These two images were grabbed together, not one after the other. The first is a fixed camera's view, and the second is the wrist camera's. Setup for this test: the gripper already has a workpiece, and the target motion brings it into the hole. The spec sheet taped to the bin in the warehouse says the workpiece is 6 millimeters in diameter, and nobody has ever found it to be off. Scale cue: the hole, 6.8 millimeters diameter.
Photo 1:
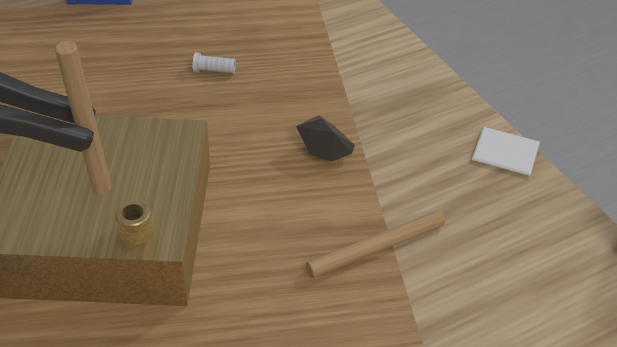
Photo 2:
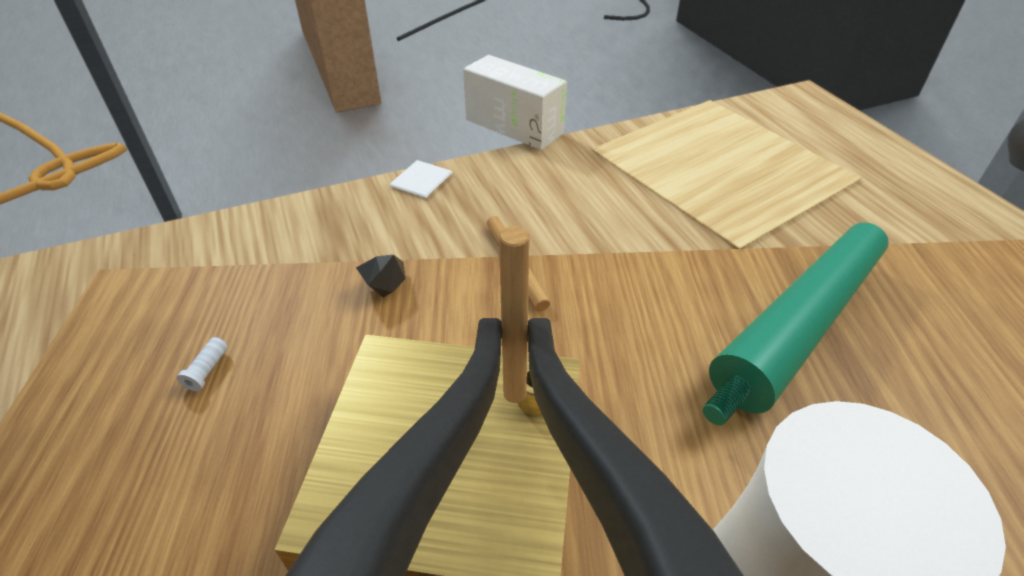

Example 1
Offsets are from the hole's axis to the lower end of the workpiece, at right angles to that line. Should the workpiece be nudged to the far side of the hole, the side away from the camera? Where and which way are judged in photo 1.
No
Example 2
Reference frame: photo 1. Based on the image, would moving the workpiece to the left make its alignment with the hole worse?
Yes
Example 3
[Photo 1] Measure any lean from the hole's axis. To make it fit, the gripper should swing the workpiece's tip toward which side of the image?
Left
